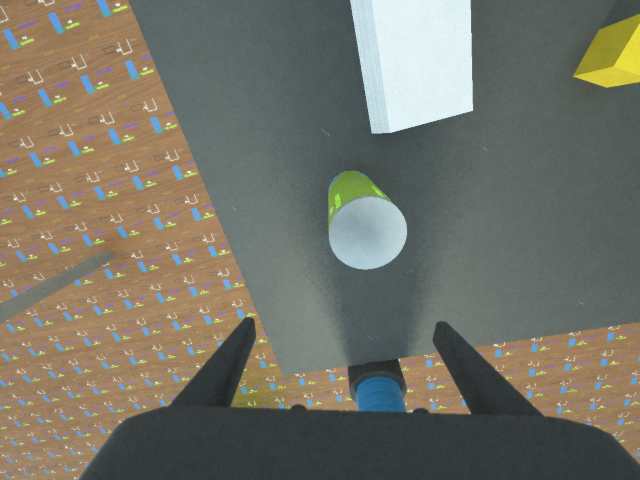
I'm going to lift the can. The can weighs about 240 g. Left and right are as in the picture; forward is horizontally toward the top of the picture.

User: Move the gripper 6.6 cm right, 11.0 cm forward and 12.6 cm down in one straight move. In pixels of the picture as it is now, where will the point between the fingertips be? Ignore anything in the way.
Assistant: [421, 112]

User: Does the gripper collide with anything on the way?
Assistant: No

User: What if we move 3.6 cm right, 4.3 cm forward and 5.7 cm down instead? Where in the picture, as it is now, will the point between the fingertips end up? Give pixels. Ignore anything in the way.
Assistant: [396, 216]

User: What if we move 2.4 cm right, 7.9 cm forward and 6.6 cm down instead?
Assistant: [380, 157]

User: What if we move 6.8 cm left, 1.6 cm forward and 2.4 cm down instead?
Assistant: [225, 277]

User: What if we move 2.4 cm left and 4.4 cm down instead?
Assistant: [305, 282]

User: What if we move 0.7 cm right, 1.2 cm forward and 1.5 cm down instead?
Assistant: [356, 293]

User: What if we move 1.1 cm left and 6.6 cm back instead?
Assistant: [322, 413]

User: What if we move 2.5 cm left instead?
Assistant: [295, 328]
